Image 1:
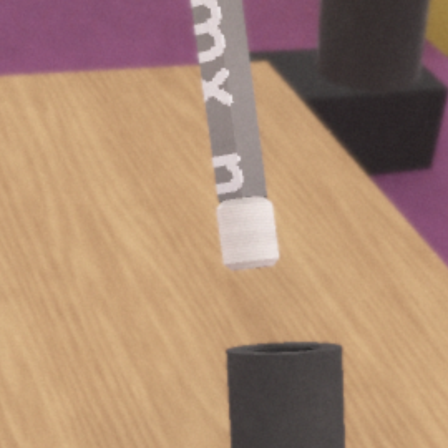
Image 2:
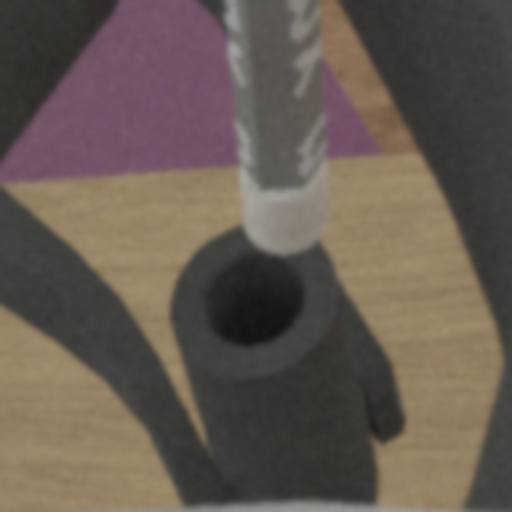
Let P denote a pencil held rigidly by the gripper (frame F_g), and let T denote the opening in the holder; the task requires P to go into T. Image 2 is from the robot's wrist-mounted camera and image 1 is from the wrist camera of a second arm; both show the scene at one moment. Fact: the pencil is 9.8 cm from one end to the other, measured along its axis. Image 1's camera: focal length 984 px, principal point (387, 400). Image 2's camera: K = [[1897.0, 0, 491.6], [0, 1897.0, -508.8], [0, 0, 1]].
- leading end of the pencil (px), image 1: (252, 268)
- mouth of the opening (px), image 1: (284, 348)
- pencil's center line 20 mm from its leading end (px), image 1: (233, 127)
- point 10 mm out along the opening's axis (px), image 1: (281, 278)
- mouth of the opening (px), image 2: (254, 297)
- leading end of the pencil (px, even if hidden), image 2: (287, 222)
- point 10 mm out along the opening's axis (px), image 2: (238, 237)
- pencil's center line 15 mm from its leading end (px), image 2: (280, 121)
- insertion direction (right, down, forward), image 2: [0.08, 0.81, 0.57]
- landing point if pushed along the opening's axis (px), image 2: (303, 291)
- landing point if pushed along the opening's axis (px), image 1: (256, 347)
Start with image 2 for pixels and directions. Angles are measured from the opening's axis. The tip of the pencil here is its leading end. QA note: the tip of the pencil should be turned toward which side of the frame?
Right
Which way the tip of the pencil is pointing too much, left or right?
It points too much to the left.
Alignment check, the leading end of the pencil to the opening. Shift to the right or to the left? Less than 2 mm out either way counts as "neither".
left
